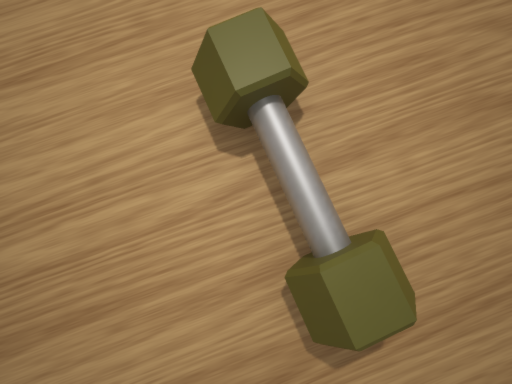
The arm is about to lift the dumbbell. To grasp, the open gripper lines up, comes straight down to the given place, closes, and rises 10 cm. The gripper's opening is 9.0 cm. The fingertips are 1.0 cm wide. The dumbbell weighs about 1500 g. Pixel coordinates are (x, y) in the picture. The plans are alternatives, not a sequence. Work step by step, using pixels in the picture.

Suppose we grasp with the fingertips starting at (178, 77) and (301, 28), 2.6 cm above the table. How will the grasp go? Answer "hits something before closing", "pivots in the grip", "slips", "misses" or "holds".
Way in: clear.
The fingers overlap it by 3.2 cm from their tips.
Width at the pads: 6.6 cm
Once gripped, the pads press on it head-on.
Weight: about 1500 g
Center of mass: (297, 175), 9.4 cm horizontally from the middle of where it's gripped
That's more twist than the pads can resist.
Answer: pivots in the grip

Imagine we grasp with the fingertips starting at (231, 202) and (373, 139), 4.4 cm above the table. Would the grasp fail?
Way in: clear.
Between the pads: nothing. They close 0.3 cm short of it.
Answer: Yes.
